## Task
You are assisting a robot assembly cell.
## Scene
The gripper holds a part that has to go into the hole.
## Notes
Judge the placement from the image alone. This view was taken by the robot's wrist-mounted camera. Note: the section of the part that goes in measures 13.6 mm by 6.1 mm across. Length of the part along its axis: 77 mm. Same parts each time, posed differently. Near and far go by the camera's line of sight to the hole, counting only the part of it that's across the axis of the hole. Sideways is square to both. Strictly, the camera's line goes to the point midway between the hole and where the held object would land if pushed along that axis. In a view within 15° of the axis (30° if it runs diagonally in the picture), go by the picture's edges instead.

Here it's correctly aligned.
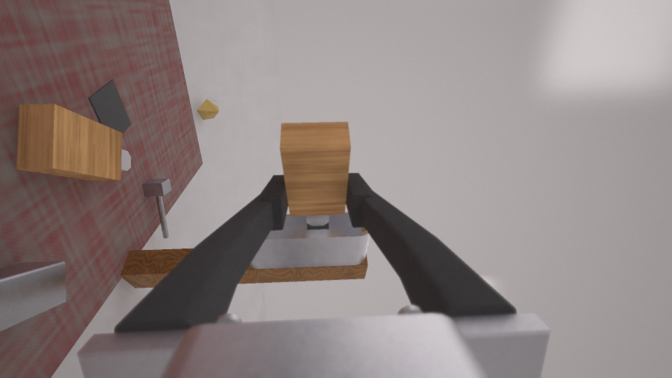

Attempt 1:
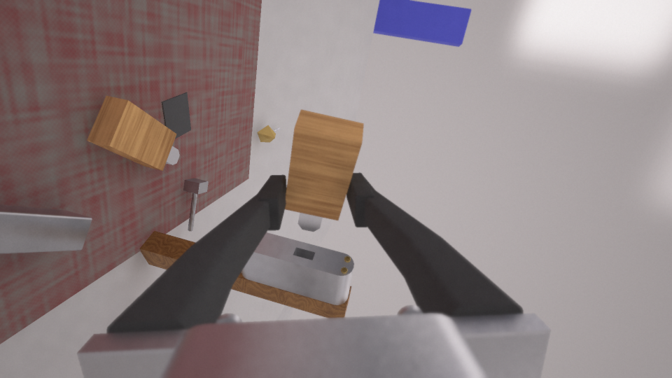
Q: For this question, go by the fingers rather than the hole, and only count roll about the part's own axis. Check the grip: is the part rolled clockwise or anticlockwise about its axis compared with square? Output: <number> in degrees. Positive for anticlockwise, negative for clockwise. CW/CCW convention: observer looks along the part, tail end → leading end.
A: -10
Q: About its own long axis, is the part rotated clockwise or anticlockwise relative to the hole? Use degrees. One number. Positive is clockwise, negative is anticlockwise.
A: -9
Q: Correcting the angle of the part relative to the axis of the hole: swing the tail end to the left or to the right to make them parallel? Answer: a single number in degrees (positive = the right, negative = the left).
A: -7
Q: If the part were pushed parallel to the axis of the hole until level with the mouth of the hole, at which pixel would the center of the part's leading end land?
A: (308, 254)

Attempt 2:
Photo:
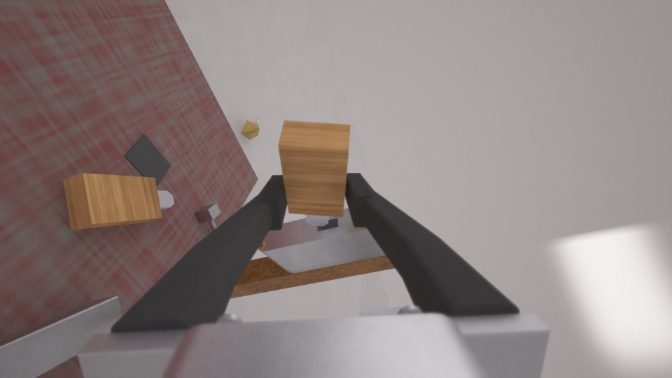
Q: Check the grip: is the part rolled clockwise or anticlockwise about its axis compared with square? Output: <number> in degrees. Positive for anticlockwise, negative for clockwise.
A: -7
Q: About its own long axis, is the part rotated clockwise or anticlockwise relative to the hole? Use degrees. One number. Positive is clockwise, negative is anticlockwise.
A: 7
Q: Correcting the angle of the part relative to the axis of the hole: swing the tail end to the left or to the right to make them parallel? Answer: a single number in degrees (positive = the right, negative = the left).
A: -19
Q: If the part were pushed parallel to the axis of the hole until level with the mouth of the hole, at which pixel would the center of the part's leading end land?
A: (319, 226)

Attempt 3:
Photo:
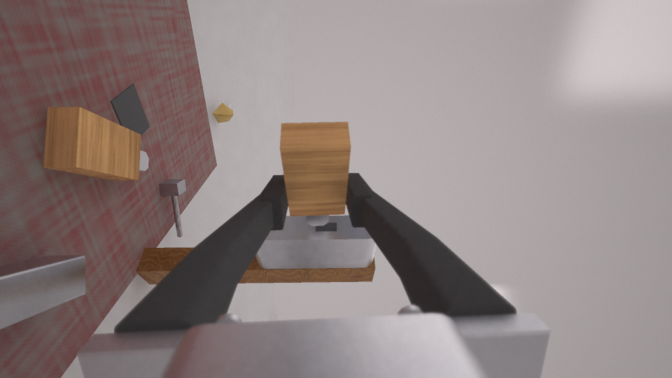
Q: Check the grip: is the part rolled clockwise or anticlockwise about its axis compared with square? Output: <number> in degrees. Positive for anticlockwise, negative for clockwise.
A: 0
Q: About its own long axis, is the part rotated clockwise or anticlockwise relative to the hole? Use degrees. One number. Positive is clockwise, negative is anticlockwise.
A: -2
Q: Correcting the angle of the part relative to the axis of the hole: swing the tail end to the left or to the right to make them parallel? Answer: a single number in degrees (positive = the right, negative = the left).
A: -1
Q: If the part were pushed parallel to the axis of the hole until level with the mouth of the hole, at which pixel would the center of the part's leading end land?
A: (318, 228)

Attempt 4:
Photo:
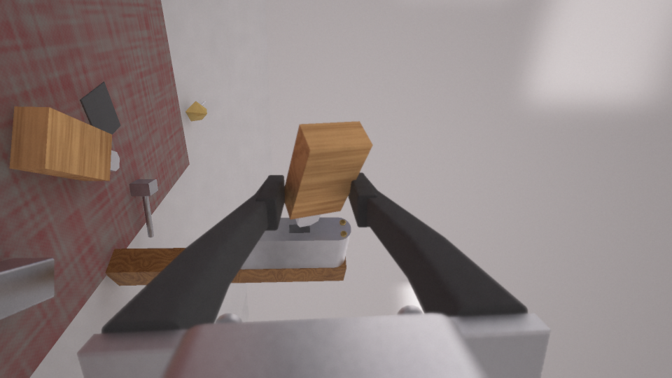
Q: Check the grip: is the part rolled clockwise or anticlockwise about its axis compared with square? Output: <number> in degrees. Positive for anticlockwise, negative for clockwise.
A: 17
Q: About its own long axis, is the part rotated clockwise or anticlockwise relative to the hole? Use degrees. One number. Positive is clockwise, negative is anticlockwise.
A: -17
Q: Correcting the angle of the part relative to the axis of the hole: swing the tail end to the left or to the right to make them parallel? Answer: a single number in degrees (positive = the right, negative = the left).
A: -11
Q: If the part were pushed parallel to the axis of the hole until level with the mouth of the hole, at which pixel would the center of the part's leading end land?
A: (304, 235)

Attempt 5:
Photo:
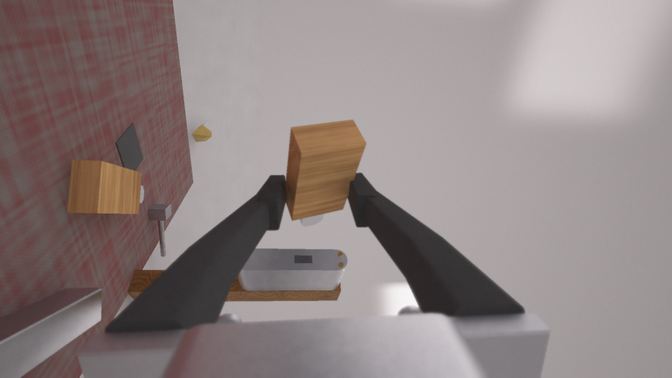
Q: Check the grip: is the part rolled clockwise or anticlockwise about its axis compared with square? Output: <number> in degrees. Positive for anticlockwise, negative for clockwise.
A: 17
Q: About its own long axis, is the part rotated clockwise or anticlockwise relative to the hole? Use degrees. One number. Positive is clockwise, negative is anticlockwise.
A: -18
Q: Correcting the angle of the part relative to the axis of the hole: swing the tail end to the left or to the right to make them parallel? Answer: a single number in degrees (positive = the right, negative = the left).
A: -2
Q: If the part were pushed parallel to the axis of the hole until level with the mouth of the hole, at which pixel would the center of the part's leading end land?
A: (303, 263)

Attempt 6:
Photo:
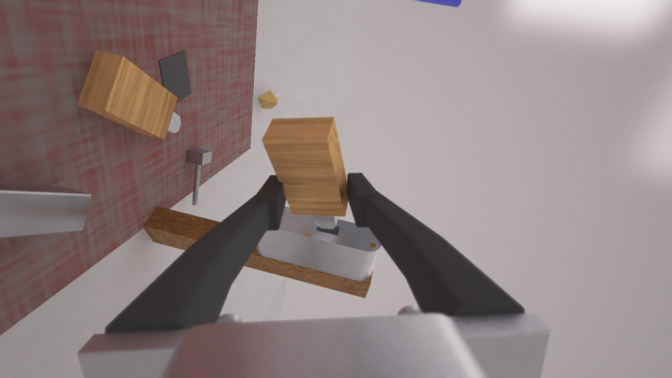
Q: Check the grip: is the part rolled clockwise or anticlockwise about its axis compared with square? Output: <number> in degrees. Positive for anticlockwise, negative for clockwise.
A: -14
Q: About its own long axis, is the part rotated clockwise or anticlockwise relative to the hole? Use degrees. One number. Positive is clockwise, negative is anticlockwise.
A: -3
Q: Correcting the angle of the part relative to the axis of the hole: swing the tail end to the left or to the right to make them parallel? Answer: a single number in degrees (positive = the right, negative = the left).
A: 14
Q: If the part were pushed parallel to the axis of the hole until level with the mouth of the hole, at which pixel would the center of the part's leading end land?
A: (328, 228)

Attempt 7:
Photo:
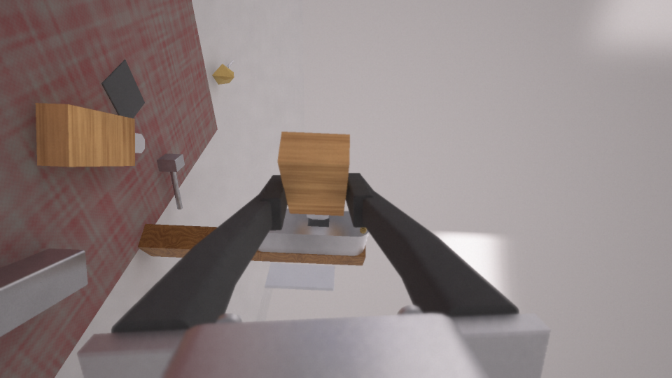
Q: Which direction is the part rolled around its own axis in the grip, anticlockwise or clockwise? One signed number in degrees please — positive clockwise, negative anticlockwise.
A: 5
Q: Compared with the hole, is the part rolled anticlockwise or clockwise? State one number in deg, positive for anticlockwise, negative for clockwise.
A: 0
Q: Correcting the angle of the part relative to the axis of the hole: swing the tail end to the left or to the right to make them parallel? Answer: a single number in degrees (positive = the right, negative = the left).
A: 0
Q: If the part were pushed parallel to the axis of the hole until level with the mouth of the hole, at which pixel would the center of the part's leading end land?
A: (318, 221)
